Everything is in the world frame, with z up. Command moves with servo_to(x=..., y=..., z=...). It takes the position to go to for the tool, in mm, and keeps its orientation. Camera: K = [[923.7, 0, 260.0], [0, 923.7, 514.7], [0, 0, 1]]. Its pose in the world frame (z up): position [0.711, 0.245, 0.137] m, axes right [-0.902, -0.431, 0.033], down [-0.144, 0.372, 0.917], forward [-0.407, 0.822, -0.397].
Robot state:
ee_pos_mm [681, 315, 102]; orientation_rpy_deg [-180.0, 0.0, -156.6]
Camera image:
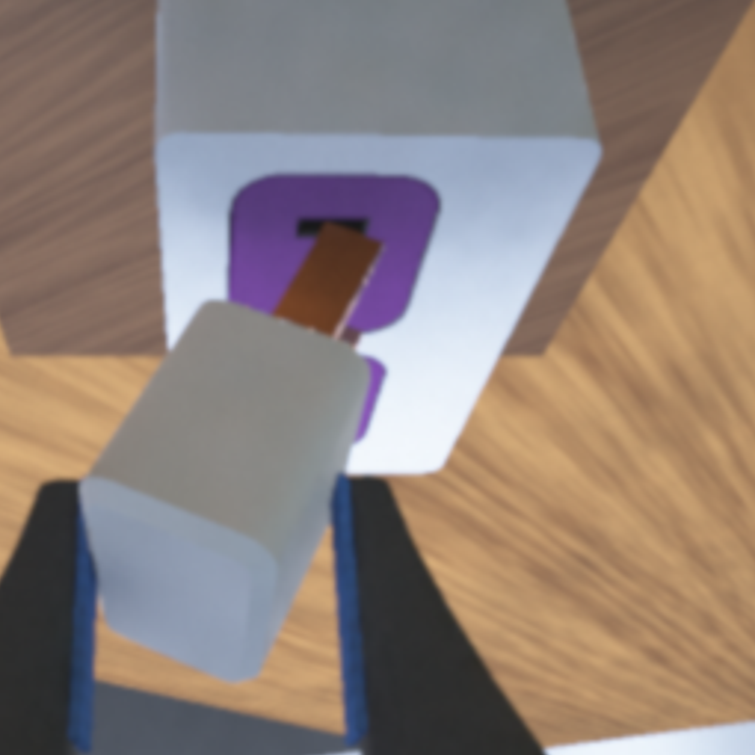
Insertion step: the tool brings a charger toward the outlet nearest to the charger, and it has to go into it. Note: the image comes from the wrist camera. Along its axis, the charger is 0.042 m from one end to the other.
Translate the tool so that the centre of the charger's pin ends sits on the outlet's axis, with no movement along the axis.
servo_to(x=678, y=324, z=102)

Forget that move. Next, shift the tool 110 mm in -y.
servo_to(x=681, y=205, z=102)

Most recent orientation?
[-180.0, 0.0, -156.6]
